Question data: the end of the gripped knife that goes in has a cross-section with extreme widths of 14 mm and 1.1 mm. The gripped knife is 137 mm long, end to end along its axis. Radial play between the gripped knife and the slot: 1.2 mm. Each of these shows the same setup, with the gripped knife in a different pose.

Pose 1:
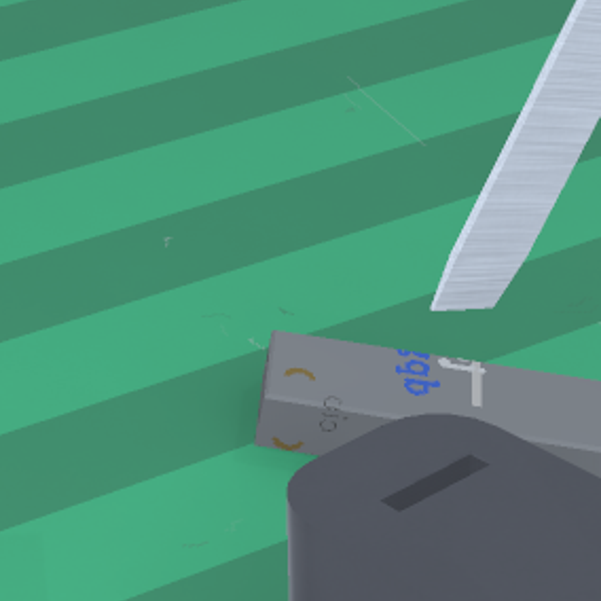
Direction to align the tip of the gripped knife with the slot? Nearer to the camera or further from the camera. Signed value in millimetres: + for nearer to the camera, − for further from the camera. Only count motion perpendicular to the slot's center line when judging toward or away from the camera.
6.6
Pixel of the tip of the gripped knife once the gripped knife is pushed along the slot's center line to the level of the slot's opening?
[457, 454]

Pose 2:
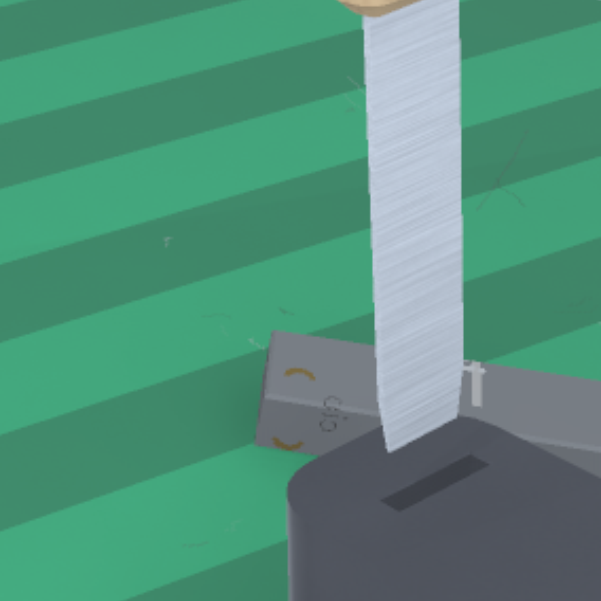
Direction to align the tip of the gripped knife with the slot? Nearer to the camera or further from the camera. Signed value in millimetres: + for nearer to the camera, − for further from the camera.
-0.4
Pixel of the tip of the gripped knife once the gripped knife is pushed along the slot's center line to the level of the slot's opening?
[421, 482]

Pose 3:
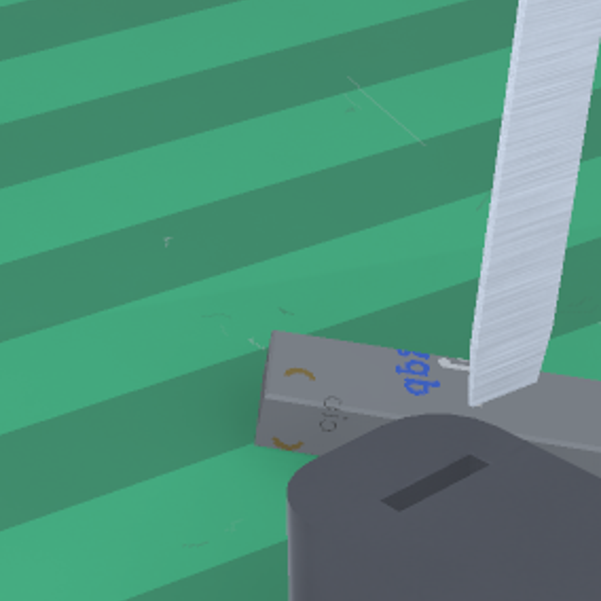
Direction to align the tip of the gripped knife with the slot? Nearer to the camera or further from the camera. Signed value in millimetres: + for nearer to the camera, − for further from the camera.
4.1
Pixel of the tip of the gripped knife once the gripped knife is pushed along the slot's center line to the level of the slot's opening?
[500, 466]

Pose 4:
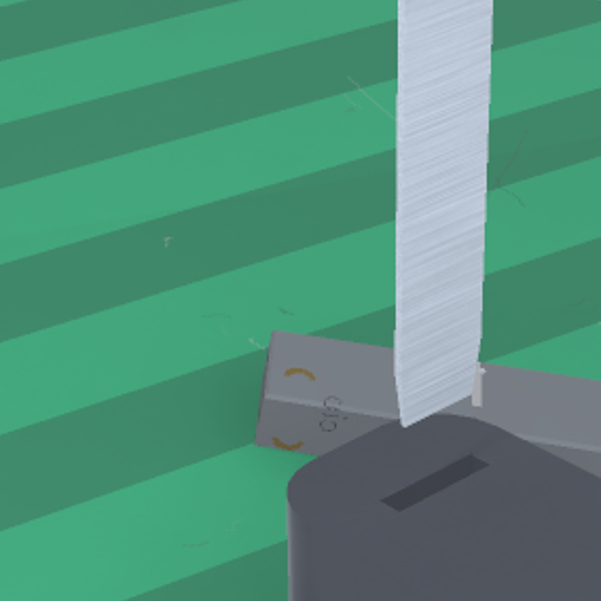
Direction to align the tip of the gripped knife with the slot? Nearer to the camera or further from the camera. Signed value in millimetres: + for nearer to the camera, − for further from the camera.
0.0
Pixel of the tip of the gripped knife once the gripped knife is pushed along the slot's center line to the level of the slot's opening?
[435, 480]

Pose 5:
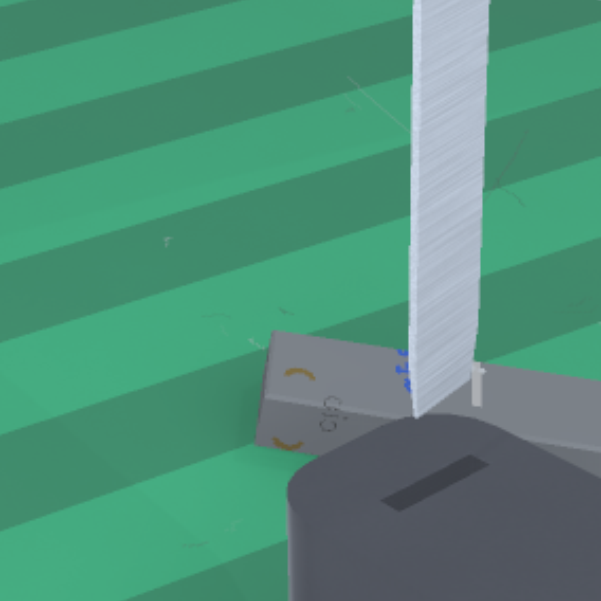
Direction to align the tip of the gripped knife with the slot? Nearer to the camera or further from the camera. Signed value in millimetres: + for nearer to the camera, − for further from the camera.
0.7
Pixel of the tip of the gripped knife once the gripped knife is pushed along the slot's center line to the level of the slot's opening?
[440, 478]

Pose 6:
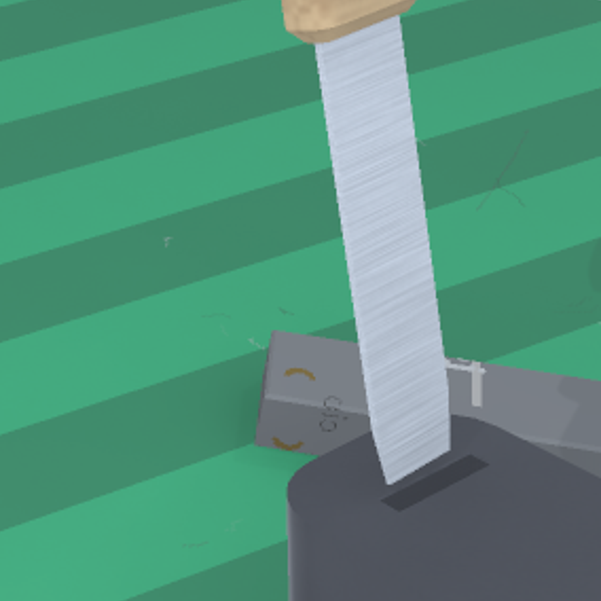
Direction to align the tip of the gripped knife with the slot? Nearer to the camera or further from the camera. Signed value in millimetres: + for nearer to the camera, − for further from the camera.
0.1
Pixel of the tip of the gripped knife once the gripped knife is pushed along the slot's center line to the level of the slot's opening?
[418, 479]
